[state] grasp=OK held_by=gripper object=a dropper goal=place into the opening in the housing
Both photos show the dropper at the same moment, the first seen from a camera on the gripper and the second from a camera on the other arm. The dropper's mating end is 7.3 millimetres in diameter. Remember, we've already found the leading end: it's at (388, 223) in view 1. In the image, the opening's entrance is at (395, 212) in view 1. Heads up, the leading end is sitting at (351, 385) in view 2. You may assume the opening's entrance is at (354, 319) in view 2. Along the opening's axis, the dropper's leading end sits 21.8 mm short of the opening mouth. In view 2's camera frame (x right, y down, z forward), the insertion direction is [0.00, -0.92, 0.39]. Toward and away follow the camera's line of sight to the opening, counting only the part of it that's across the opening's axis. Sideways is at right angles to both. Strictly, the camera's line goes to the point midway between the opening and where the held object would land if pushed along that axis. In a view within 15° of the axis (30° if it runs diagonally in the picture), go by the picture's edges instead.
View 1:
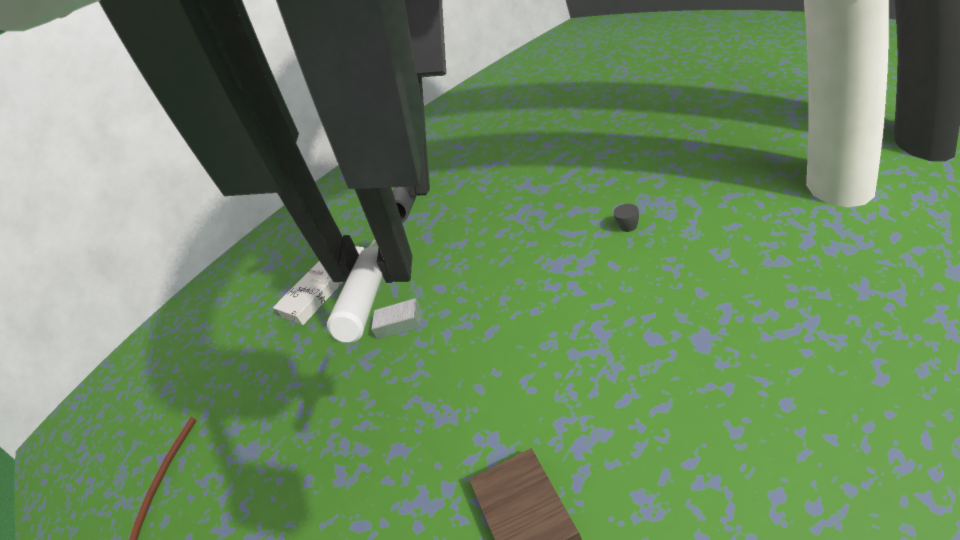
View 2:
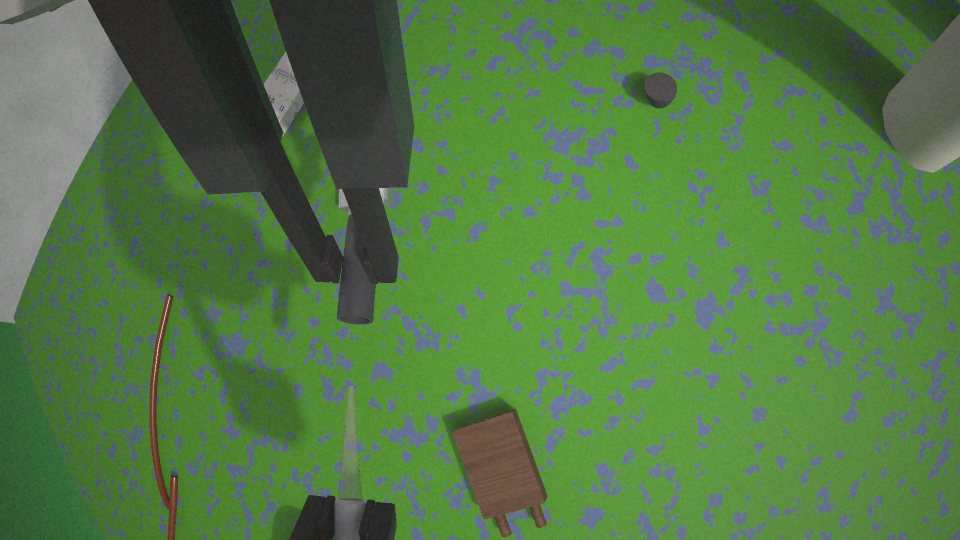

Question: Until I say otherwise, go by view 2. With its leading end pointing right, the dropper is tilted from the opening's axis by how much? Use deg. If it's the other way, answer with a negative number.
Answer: -2
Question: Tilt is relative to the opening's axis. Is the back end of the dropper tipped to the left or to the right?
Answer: right
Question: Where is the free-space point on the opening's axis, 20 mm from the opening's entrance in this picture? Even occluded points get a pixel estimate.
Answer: (350, 381)
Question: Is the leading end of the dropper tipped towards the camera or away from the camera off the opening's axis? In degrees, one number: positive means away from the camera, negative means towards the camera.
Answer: 1
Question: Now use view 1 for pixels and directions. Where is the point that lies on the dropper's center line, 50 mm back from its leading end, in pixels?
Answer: (364, 279)
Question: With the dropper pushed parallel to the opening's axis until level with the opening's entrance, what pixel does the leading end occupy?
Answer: (397, 206)
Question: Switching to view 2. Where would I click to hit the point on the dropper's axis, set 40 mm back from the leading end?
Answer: (350, 516)
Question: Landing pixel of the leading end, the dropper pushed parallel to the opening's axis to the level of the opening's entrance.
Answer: (356, 317)
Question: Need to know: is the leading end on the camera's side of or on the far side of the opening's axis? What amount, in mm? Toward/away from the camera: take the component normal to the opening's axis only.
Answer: camera's side, 3 mm
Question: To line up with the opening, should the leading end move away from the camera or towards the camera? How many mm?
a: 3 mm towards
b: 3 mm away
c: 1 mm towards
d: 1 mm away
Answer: b
